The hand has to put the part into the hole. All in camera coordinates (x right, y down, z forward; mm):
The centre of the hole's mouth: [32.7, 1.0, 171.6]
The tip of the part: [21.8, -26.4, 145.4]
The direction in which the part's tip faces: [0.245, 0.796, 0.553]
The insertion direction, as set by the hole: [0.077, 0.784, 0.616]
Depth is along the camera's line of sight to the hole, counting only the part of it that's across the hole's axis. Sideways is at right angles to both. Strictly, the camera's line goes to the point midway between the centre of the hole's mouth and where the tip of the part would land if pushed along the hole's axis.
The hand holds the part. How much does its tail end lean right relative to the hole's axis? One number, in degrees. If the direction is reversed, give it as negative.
-10
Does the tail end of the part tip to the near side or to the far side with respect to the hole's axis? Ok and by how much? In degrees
2 degrees to the far side
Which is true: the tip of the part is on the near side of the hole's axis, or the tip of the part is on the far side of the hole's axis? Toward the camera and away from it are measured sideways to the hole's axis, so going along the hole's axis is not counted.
near side
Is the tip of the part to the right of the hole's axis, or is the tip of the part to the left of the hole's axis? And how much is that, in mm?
7.4 mm left
